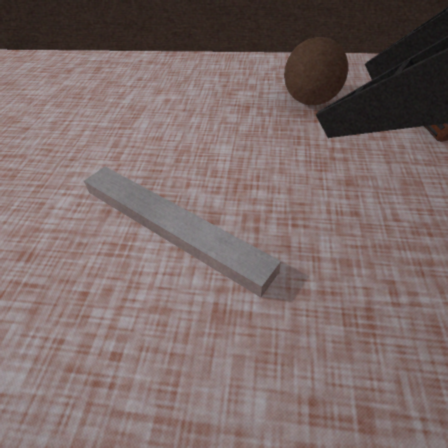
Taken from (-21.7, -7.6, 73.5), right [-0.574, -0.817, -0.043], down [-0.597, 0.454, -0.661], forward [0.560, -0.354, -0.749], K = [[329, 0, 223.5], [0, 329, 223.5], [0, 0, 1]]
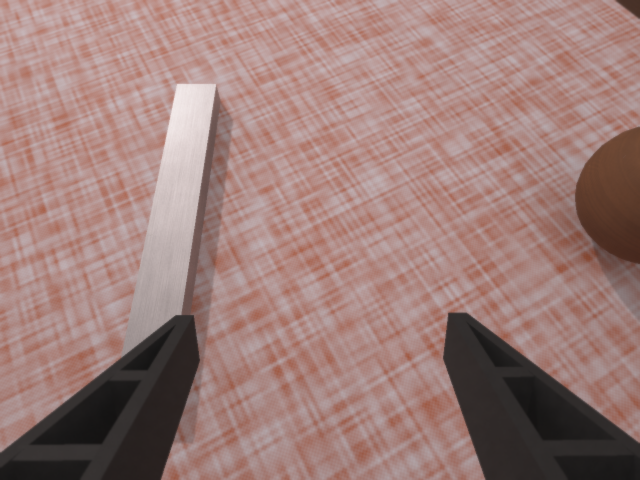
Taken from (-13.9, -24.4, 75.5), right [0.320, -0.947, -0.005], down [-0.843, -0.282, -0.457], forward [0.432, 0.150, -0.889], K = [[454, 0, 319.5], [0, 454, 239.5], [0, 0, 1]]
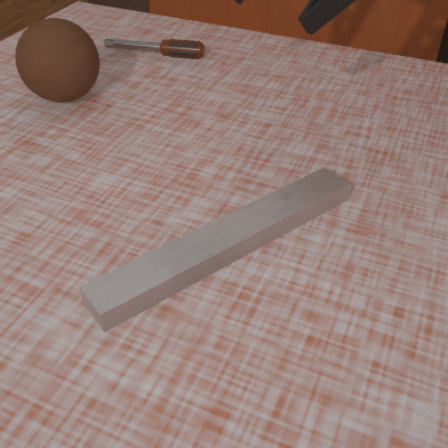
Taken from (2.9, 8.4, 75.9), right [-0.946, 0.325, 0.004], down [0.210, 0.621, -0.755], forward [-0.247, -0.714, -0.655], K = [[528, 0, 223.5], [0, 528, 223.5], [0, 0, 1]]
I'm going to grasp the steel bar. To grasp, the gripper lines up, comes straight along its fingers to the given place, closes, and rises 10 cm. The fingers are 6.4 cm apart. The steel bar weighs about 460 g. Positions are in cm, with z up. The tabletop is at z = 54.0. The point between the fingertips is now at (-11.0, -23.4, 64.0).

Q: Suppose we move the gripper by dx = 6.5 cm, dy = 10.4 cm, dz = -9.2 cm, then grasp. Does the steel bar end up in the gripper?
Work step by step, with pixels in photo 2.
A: Open fingertips: (117, 208) and (236, 207)
Their height above the table: 0.7 cm
Way in: clear.
The fingers overlap it by 1.8 cm from their tips.
Width at the pads: 2.3 cm
Once gripped, the pads press on it head-on.
Weight: about 460 g
Center of mass: (177, 218)
The pads can hold that.
Answer: Yes

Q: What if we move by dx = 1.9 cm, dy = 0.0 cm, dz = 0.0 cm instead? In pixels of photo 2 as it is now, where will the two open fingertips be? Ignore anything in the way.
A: (227, 273) and (459, 271)

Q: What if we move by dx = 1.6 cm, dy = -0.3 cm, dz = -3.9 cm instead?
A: (253, 327) and (437, 325)

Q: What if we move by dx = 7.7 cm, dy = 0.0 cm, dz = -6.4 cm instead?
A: (305, 216) and (445, 215)

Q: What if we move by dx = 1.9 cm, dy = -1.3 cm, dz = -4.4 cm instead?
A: (283, 331) and (461, 330)

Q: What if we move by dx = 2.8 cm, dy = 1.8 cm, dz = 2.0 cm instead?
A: (160, 190) and (414, 188)

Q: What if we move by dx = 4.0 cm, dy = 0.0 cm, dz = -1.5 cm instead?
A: (262, 235) and (459, 233)

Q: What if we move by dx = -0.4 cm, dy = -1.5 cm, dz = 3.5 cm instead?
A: (214, 333) and (570, 330)
